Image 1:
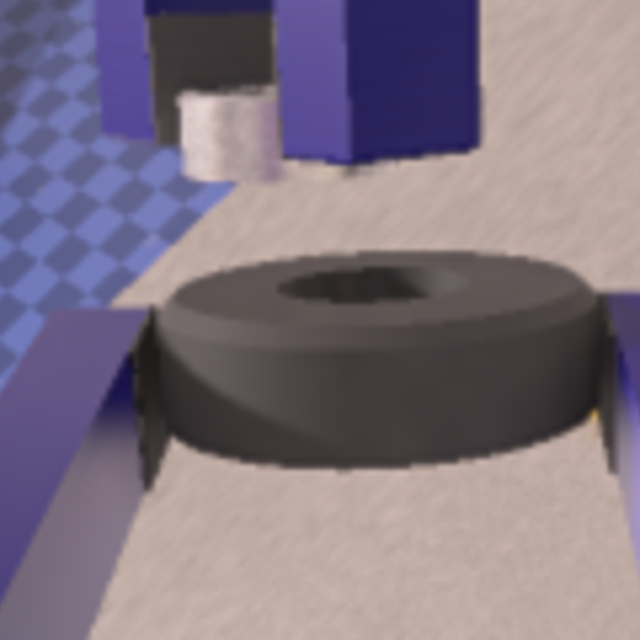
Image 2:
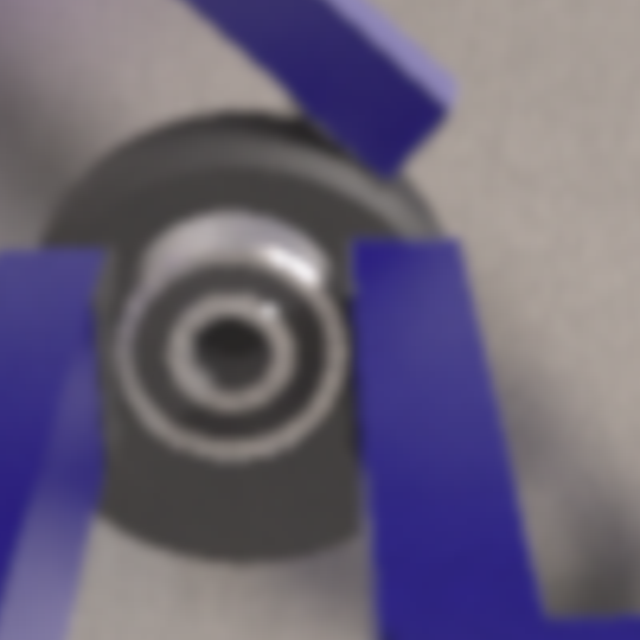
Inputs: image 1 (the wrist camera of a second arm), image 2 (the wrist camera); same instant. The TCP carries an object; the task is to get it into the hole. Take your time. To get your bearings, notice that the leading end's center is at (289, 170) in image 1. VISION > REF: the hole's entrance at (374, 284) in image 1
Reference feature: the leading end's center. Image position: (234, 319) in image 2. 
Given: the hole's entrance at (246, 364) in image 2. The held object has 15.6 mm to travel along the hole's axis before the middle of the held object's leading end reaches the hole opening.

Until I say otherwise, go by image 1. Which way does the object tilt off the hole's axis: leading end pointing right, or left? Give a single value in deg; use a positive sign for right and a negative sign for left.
0

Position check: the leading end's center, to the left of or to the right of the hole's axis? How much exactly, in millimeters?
10 mm left

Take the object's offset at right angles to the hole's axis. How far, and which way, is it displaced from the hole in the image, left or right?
10 mm left

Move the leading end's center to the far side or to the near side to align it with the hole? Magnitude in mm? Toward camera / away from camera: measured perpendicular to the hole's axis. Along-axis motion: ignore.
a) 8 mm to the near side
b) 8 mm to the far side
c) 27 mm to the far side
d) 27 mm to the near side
b
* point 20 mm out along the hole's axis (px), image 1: (367, 125)
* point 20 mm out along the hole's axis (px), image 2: (240, 439)
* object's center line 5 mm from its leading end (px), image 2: (232, 337)
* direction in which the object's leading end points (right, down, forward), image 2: [-0.07, -0.35, 0.93]
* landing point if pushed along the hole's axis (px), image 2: (239, 267)
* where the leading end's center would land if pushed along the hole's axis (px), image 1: (296, 299)

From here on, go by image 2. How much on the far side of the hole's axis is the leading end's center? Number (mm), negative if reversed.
-12

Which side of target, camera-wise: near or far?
Near.
